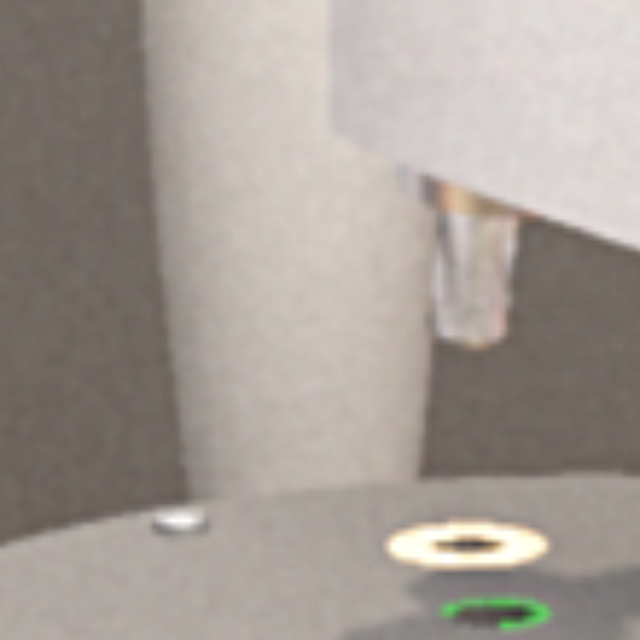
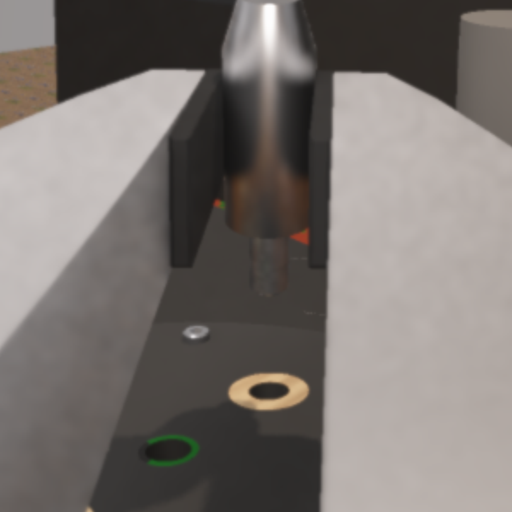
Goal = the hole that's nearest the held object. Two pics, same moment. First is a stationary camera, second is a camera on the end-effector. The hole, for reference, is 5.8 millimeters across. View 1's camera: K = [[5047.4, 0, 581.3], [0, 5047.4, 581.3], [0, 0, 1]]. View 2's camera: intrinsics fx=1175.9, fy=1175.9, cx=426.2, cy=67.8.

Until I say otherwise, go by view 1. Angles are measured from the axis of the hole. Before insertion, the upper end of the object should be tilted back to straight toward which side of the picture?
Left
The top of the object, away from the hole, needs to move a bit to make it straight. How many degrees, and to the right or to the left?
6° to the left
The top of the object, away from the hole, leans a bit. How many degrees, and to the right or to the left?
6° to the right
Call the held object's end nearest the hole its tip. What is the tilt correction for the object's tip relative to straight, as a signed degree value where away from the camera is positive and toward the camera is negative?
-7°
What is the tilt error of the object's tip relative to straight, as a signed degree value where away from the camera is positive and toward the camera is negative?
+7°
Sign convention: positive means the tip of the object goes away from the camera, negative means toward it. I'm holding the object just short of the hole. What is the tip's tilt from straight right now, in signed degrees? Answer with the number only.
7
